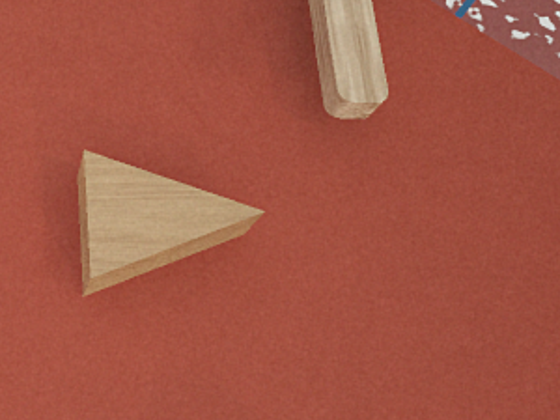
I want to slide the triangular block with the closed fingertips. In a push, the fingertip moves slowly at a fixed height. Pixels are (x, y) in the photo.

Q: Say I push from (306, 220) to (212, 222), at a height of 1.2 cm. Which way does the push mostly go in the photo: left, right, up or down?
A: left

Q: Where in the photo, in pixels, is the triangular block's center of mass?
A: (140, 223)

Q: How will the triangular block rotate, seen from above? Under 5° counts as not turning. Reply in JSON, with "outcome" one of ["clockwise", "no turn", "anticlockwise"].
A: {"outcome": "no turn"}
